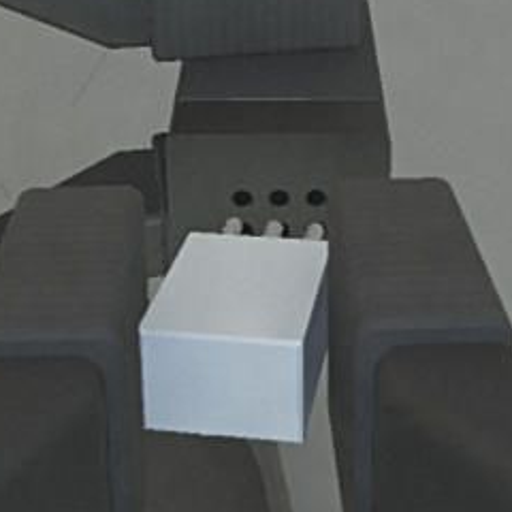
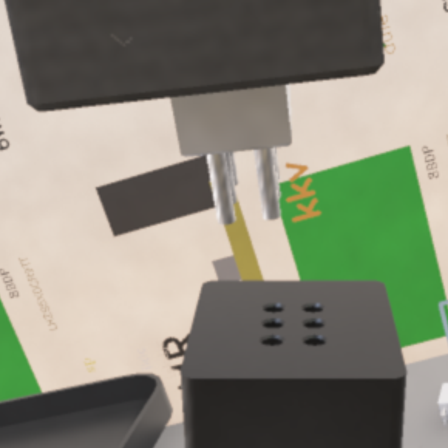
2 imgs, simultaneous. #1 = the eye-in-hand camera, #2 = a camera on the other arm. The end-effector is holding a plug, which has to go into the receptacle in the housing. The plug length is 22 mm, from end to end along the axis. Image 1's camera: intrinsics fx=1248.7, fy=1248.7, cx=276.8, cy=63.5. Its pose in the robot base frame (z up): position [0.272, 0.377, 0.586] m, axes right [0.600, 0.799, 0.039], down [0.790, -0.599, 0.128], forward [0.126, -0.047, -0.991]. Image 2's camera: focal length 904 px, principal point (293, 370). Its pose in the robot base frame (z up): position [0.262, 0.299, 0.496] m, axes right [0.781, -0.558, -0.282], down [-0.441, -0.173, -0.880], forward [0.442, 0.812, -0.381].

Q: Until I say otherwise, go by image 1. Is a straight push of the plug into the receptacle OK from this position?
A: No. Tilt the plug's rear end 9° right and 6° farther from the camera, pivoting on its tip. Shift the plug 3 mm farther from the camera. Then guide it straight in.
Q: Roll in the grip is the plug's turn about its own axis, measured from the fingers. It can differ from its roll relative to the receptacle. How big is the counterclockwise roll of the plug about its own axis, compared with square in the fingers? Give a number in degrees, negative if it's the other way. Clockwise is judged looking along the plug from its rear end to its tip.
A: 0
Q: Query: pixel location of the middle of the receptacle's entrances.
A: (279, 215)
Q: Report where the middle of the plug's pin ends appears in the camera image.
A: (274, 246)
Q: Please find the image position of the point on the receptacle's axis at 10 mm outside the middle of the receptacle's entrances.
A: (278, 274)
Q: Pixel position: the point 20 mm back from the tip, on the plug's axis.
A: (226, 370)
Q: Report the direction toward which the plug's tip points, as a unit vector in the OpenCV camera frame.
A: [0.17, -0.30, 0.94]
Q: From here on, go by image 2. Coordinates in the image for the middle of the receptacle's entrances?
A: (293, 323)
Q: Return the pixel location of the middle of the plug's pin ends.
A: (250, 199)
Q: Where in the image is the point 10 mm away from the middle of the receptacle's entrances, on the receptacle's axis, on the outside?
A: (293, 210)
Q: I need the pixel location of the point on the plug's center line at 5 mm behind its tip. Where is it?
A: (241, 139)
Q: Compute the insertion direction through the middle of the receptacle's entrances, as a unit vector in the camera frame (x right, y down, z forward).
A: [0.00, 0.90, 0.45]
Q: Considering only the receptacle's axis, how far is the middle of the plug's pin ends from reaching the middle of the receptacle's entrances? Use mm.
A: 11 mm
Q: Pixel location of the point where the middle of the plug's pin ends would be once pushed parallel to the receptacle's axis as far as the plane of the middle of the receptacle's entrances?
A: (253, 324)
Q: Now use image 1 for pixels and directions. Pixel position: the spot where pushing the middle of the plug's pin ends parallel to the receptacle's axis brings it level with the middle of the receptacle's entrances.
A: (276, 183)
